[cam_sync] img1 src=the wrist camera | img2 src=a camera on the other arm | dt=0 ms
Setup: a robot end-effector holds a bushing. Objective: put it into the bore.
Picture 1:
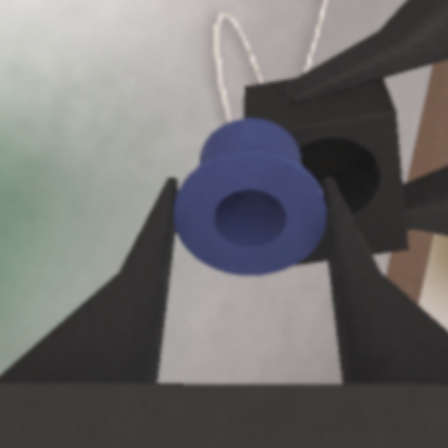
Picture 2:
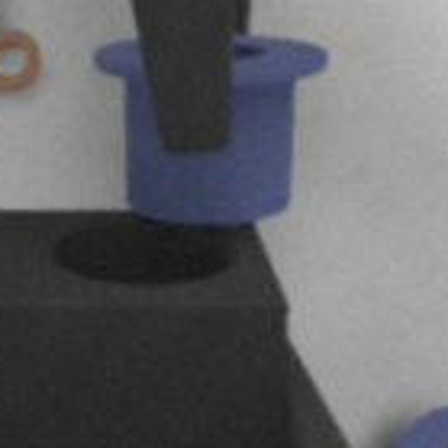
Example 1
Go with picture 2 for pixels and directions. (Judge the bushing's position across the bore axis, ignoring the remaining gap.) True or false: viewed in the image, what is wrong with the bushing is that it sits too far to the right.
True
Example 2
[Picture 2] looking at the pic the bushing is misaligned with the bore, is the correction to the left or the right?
to the left
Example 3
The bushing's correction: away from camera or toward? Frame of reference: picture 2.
Toward the camera.
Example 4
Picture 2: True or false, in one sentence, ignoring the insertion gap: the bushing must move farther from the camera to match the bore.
False, it must not move farther from the camera.
